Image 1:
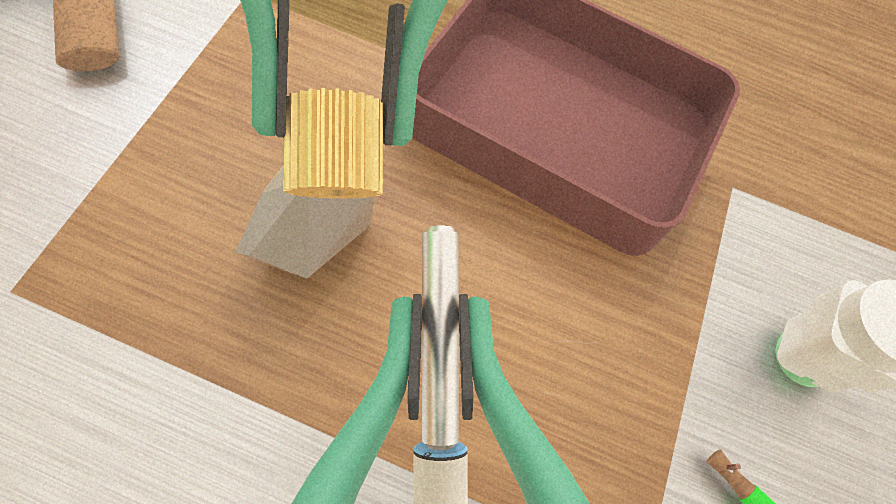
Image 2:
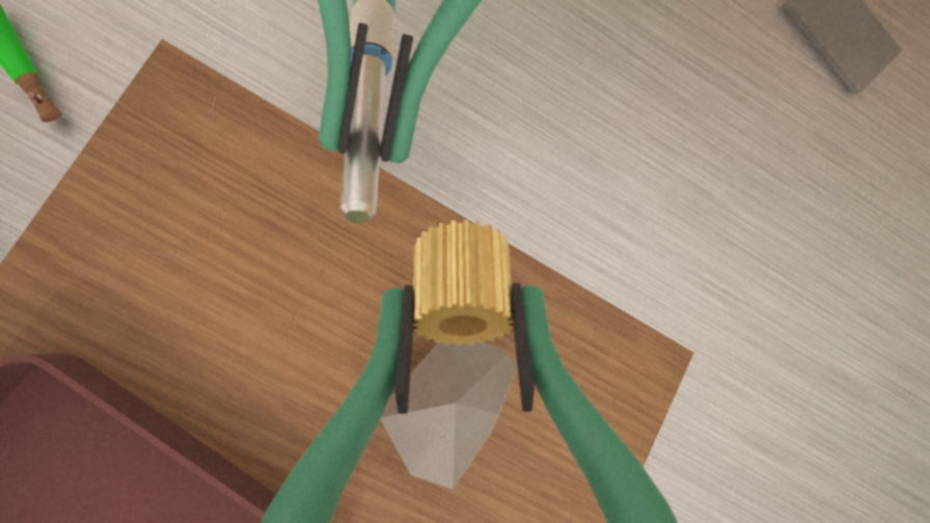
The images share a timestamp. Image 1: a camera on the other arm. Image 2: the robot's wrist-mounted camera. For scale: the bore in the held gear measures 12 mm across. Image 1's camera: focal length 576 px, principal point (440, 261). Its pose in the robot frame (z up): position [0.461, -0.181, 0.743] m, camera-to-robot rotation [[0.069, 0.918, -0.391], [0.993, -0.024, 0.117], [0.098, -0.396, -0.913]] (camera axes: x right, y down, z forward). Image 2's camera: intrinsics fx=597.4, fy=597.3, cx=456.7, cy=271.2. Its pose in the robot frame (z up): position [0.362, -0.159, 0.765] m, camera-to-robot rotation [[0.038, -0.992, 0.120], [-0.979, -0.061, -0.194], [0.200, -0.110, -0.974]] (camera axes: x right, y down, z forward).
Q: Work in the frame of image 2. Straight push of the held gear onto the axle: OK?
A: No. Move the held gear 27.2 mm left. Then slide it straight on.
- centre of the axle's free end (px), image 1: (440, 226)
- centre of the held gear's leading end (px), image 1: (334, 193)
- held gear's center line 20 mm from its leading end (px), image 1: (334, 113)
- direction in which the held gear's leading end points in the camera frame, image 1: [0.00, 1.00, -0.01]
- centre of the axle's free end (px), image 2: (357, 217)
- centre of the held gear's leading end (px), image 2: (461, 246)
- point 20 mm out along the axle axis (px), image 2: (351, 284)
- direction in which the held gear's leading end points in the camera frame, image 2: [-0.01, -0.87, 0.49]
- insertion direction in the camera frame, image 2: [-0.01, -0.87, 0.49]
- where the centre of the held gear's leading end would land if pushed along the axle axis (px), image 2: (461, 221)
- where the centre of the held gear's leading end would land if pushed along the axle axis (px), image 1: (333, 224)
